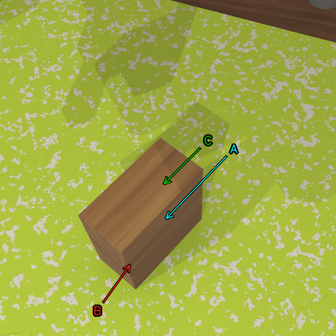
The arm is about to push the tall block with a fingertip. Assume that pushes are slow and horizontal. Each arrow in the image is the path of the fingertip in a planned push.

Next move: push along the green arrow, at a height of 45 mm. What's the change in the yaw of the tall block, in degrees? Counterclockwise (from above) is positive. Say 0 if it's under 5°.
0
